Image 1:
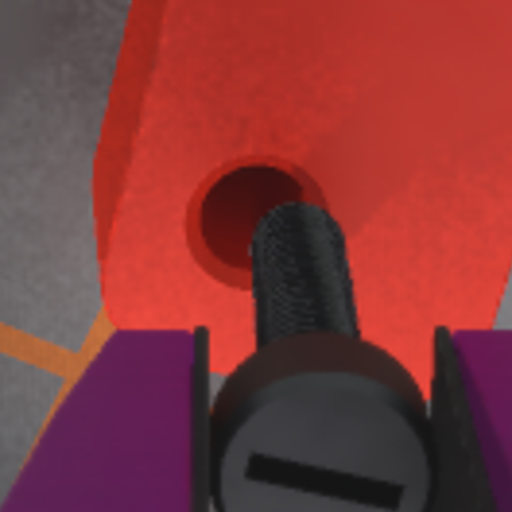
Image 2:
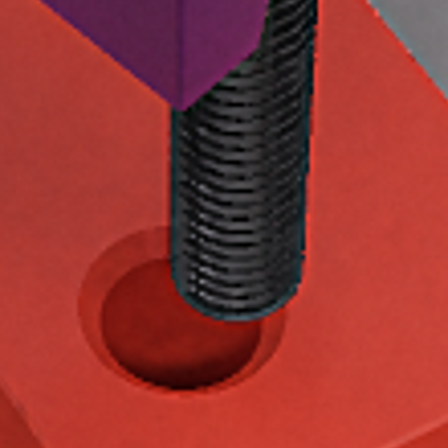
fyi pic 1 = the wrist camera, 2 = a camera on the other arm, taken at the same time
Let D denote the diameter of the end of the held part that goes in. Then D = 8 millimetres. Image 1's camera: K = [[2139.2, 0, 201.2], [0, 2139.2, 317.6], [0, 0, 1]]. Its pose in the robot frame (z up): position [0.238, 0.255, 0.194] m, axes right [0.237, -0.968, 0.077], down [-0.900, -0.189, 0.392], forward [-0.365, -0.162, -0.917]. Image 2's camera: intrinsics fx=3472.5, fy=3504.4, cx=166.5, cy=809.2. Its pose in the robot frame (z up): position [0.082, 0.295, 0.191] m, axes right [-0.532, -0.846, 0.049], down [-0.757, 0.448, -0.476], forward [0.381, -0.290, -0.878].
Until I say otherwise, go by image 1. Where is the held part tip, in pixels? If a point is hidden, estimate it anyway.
(297, 244)
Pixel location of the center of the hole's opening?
(257, 223)
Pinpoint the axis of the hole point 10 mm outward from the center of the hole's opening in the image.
(269, 267)
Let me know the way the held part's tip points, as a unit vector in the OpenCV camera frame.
[0.00, -0.39, 0.92]
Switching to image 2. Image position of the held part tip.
(236, 268)
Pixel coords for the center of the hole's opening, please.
(182, 309)
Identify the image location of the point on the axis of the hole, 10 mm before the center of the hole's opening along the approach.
(191, 200)
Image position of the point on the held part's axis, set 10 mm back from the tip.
(238, 165)
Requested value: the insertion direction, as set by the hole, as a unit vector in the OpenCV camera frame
[-0.05, 0.48, 0.88]
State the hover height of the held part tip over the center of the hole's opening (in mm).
2.0 mm
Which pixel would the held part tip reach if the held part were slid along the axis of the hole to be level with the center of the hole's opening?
(233, 289)
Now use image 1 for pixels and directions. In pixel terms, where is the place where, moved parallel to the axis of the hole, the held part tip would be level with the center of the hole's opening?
(294, 235)
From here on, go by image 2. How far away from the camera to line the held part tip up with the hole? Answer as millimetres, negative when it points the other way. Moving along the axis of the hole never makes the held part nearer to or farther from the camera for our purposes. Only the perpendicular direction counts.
-1.7
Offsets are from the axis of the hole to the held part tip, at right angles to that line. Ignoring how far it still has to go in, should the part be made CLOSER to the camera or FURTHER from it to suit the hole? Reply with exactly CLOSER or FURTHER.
CLOSER
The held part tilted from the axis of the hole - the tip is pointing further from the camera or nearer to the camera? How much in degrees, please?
further, 3 deg
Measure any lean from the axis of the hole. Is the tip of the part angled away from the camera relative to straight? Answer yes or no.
yes
